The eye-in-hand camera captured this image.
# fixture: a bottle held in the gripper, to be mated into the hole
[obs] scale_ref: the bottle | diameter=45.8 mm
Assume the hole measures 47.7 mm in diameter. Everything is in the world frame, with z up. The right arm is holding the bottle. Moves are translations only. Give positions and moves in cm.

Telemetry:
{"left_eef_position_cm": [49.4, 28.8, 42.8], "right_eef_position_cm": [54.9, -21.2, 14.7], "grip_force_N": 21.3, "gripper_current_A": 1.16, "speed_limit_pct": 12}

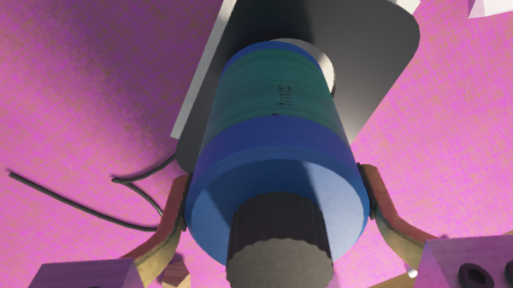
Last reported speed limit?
12%
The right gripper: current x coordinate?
54.9
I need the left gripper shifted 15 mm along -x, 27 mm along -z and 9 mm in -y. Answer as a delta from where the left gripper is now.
[-1.5, -0.9, -2.7]
